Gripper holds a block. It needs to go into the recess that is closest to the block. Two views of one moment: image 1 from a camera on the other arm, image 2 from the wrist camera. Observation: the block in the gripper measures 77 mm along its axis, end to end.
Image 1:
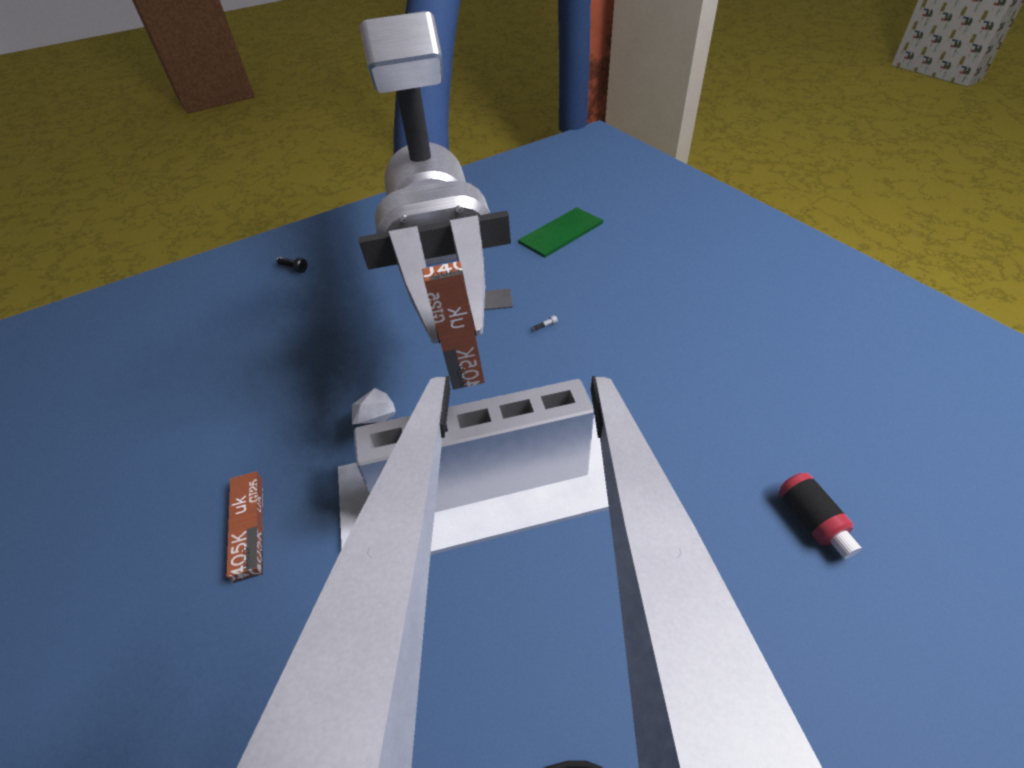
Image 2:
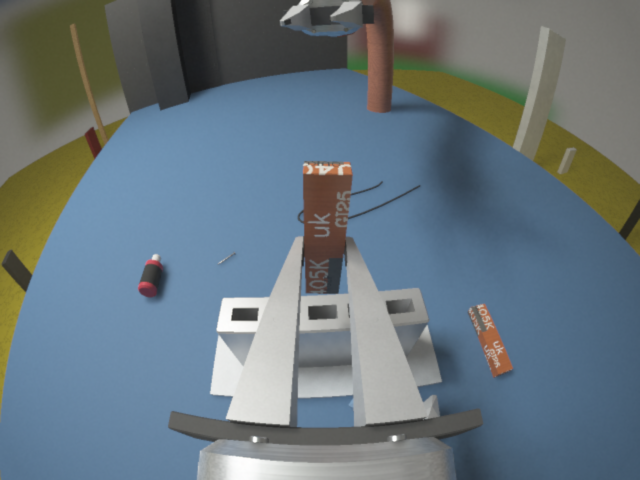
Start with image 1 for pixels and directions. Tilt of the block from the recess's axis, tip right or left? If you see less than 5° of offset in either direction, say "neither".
neither
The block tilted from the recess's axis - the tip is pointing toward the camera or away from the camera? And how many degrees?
0°
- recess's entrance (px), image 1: x=474, y=418
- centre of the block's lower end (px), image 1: x=467, y=380
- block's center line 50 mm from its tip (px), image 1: x=452, y=314
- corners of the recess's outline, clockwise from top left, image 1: x=456, y=414, x=487, y=408, x=491, y=421, x=460, y=428
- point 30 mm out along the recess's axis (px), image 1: x=469, y=385
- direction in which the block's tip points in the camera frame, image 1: [0.10, 0.67, 0.74]
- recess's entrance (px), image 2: x=322, y=312
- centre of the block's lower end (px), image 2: x=322, y=286
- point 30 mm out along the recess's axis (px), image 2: x=321, y=286
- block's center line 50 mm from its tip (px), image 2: x=325, y=220
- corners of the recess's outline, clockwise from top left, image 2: x=308, y=305, x=336, y=304, x=337, y=318, x=308, y=320
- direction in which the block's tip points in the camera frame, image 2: [-0.02, 0.71, 0.70]
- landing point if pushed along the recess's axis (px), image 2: x=323, y=314
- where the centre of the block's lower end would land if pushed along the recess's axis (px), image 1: x=473, y=416
